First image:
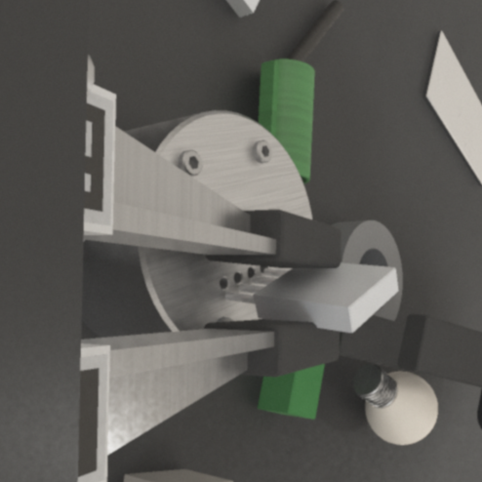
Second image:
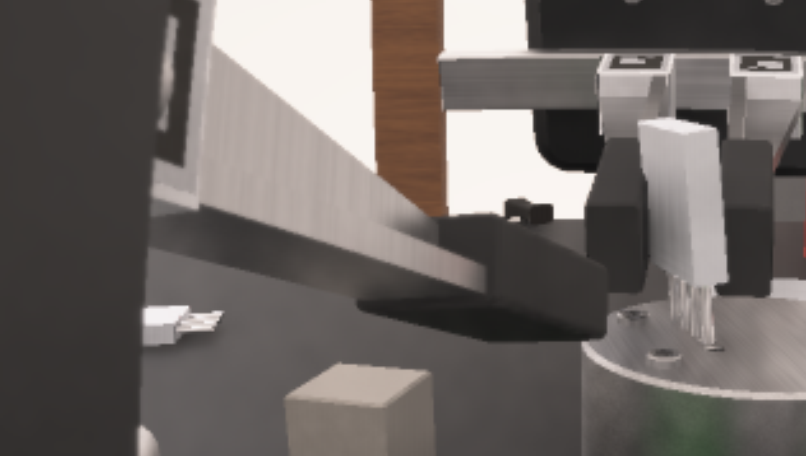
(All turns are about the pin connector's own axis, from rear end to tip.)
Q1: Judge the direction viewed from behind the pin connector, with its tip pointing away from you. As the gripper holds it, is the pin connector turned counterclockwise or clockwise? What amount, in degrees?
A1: counterclockwise, 25°
